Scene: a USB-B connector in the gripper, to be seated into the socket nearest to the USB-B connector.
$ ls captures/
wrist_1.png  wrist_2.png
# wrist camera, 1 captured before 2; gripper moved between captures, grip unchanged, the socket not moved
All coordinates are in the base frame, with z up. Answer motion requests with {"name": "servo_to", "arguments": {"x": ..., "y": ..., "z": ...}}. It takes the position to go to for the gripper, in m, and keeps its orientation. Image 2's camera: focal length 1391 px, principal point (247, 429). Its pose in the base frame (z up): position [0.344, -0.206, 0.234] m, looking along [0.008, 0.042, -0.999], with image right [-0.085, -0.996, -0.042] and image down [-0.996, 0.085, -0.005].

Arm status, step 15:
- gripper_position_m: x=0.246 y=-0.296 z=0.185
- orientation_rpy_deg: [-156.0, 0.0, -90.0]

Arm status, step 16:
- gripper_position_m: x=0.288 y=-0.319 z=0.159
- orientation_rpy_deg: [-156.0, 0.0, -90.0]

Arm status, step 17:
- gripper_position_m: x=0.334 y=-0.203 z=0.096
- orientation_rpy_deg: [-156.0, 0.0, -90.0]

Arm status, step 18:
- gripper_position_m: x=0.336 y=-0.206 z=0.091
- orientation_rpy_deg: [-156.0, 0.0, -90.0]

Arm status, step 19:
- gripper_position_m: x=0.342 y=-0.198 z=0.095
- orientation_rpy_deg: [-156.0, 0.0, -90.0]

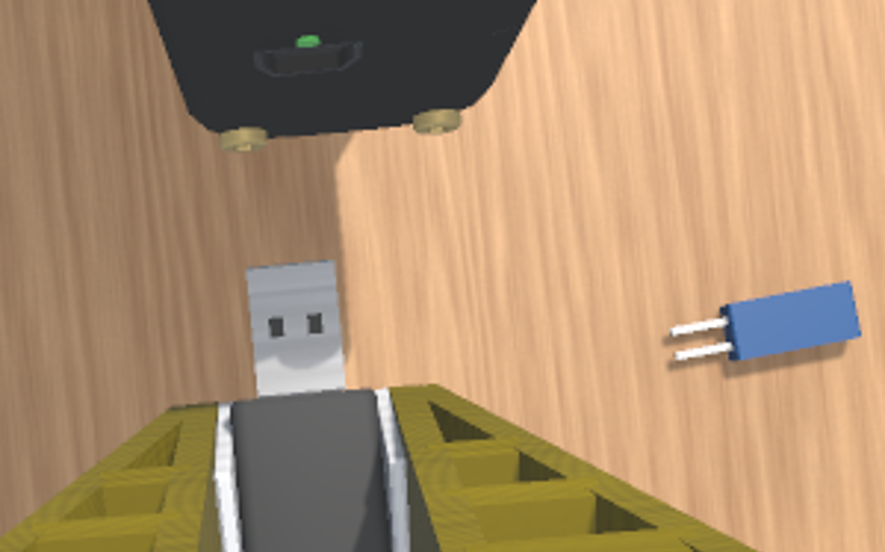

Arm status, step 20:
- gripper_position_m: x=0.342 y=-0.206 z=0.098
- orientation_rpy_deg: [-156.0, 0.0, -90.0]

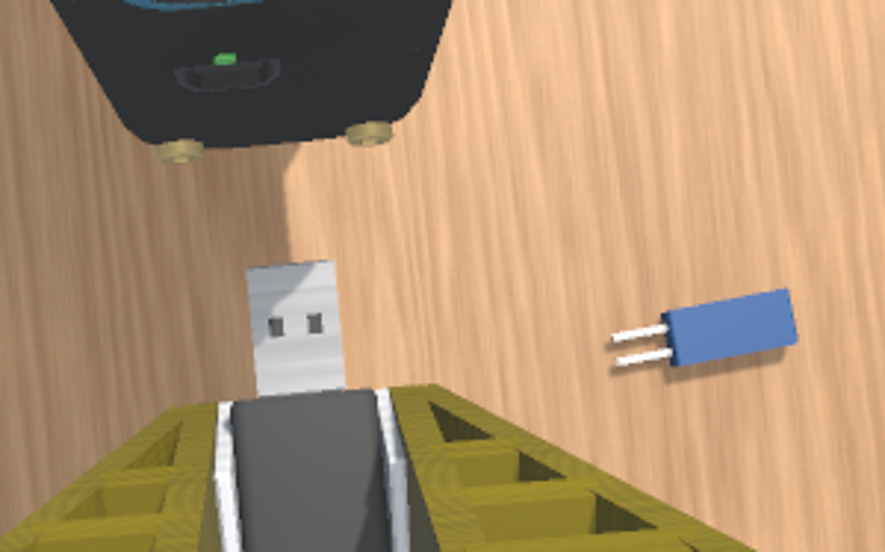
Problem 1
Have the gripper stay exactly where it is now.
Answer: {"name": "servo_to", "arguments": {"x": 0.342, "y": -0.206, "z": 0.098}}
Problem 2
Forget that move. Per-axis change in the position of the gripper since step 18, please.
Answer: x=0.006 y=0.000 z=0.007
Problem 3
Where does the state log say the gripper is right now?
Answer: x=0.342 y=-0.206 z=0.098
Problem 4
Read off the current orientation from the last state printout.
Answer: [-156.0, 0.0, -90.0]
